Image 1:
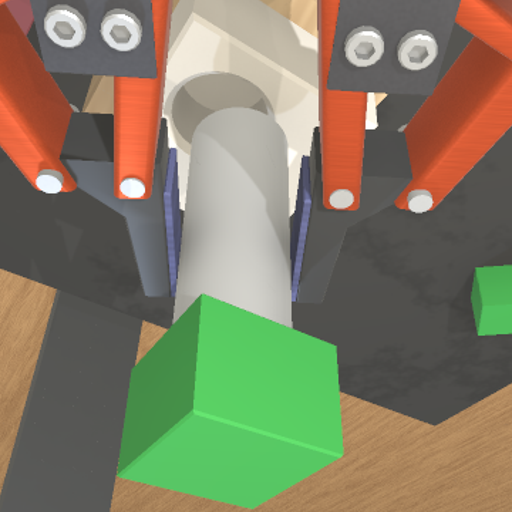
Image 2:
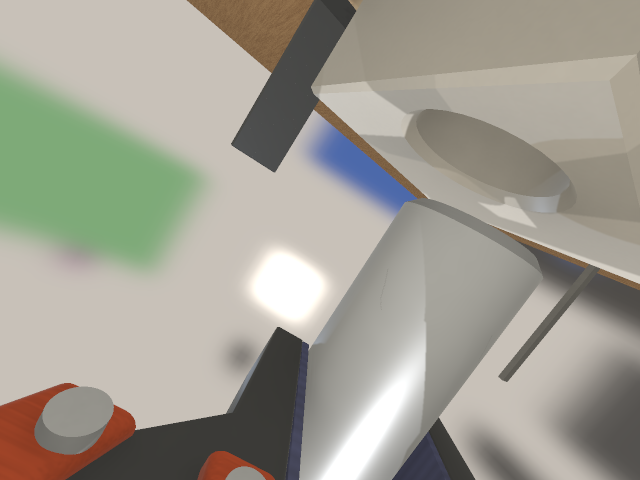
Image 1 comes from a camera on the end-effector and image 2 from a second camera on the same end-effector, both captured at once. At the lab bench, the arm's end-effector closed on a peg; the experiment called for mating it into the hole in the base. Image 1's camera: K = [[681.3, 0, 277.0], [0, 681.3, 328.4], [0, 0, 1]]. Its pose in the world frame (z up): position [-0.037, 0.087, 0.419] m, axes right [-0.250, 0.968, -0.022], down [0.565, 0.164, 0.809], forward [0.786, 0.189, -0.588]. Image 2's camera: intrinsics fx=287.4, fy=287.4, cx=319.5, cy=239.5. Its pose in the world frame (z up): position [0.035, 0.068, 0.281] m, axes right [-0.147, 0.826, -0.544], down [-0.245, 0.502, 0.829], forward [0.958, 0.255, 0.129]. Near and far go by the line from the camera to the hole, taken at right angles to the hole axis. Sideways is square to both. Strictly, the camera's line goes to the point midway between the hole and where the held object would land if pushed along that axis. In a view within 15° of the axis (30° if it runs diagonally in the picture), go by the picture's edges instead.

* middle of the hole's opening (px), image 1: (219, 121)
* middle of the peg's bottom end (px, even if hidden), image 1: (240, 143)
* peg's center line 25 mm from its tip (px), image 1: (237, 209)
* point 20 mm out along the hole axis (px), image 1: (214, 169)
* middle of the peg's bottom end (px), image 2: (472, 229)
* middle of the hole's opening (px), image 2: (475, 165)
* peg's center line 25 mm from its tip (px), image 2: (396, 338)
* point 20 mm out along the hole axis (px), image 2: (410, 257)
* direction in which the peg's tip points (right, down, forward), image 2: [0.52, -0.84, -0.13]
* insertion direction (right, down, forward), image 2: [0.54, -0.83, -0.13]
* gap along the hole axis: 9.6 mm
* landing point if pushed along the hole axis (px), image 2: (505, 184)
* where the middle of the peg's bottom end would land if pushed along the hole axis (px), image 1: (241, 120)

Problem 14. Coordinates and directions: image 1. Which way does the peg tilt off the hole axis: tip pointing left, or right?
left

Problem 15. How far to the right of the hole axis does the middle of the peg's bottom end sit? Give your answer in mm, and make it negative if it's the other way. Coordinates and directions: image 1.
6.1

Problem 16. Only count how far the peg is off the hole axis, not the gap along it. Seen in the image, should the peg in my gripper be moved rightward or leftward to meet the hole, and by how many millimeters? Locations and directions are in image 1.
Leftward, 6.1 mm
